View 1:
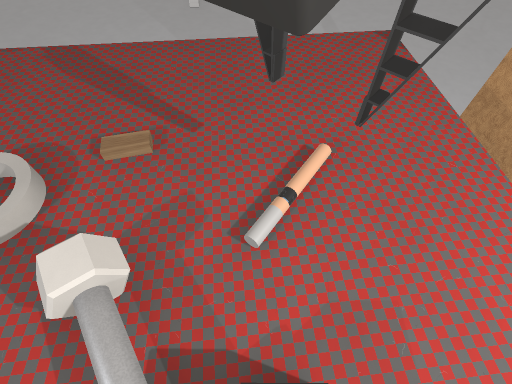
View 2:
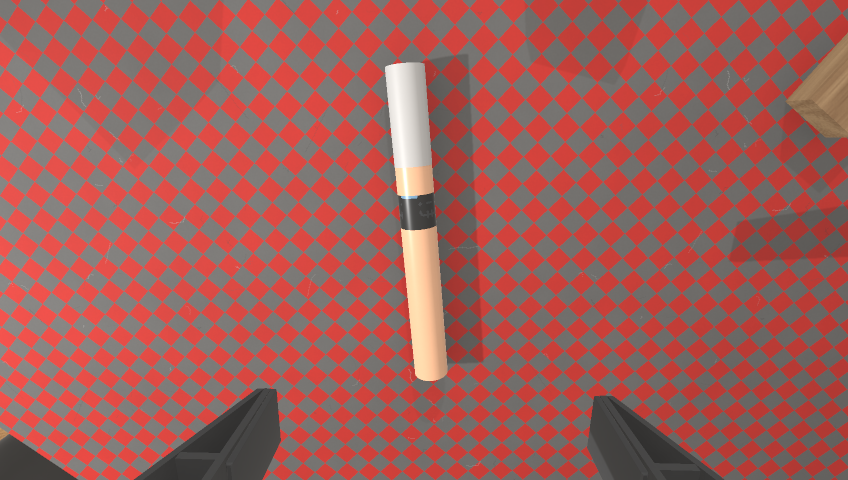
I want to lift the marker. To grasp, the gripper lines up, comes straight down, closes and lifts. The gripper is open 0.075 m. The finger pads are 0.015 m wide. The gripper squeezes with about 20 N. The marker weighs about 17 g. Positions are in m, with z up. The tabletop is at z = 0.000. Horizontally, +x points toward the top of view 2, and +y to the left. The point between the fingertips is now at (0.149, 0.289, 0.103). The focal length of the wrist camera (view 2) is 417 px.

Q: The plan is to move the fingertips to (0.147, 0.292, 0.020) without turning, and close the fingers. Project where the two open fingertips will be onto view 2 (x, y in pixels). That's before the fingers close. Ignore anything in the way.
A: (338, 294) and (510, 297)

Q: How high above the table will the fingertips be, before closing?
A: 0.020 m

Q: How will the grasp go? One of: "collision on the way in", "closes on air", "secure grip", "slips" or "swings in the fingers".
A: closes on air

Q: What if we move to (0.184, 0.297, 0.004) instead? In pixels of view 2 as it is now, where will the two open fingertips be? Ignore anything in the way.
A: (332, 202) and (498, 205)
